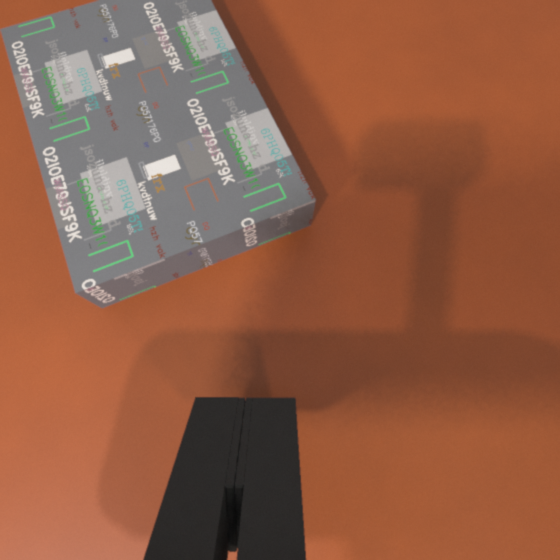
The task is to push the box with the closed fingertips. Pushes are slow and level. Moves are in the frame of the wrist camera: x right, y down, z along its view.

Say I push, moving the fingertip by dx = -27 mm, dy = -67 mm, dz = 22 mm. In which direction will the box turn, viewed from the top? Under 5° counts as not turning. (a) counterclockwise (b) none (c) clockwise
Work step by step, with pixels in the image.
The push goes from (246, 425) to (179, 220).
In the image, it goes mostly up.
The center of mass is at (153, 125). Projected to the push's height, it's at (148, 115).
The push's line passes through the center of mass.
Pushing up, through the center of mass, slides it with almost no turn.
Answer: b
